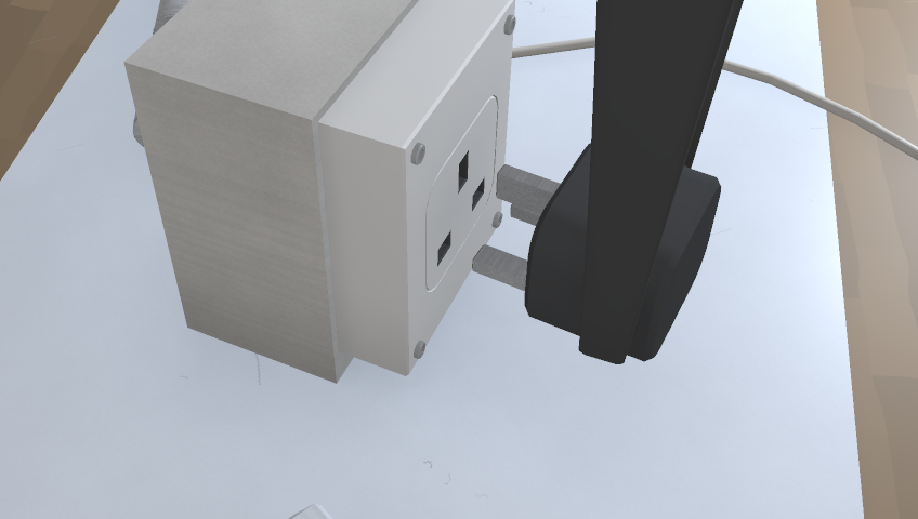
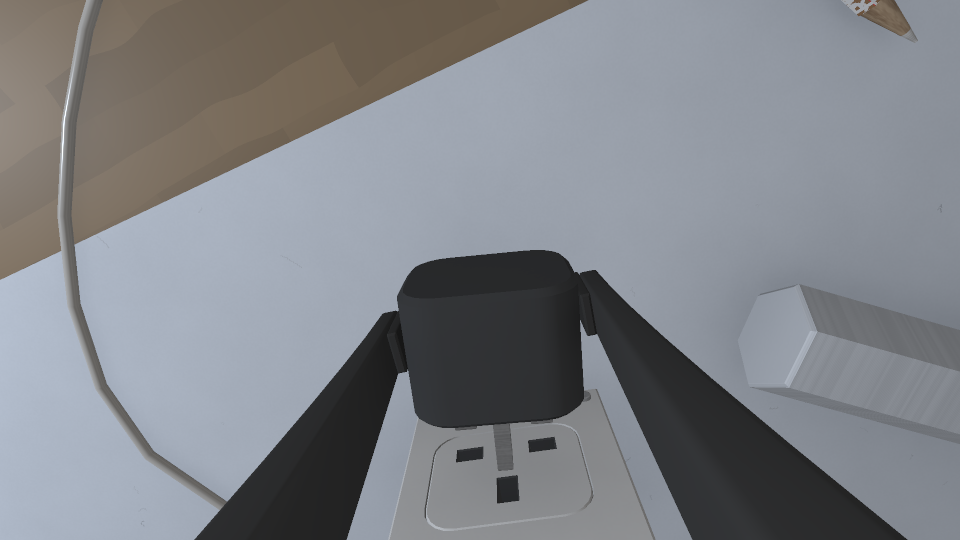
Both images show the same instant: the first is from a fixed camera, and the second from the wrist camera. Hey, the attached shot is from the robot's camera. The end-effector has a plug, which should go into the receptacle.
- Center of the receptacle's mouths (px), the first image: (462, 194)
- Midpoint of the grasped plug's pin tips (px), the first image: (497, 202)
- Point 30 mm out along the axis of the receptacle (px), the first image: (574, 229)
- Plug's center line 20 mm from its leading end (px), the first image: (571, 229)
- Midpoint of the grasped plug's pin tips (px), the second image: (504, 443)
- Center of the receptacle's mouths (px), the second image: (506, 470)
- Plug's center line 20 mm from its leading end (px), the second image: (497, 378)
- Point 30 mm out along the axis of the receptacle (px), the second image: (489, 376)
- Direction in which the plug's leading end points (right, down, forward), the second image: [0.10, 0.96, 0.27]
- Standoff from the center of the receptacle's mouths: 10.0 mm
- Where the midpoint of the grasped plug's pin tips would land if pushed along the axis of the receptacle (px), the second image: (510, 474)
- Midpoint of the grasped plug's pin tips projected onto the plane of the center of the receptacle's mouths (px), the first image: (461, 191)
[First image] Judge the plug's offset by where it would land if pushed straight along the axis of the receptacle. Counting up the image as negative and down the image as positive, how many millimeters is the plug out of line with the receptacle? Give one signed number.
-0.6 mm
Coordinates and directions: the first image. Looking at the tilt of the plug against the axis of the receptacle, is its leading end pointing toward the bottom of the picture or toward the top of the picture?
Up
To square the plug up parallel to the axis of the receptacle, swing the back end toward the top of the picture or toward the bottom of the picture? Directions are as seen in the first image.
Up
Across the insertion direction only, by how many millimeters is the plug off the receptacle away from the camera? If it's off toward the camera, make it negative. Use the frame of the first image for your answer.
-1.9 mm
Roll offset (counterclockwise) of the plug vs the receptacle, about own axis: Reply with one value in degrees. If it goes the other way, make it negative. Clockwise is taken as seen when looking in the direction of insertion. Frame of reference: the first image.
0
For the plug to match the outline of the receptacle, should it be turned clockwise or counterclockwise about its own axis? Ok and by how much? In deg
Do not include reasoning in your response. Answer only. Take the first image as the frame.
0 degrees
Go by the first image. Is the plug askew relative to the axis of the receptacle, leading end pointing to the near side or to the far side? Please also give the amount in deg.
Far side, 3 degrees
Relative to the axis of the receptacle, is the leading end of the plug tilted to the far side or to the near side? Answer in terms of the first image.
Far side
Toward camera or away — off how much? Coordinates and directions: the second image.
1.9 mm toward the camera.
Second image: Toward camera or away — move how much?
1.9 mm away from the camera.
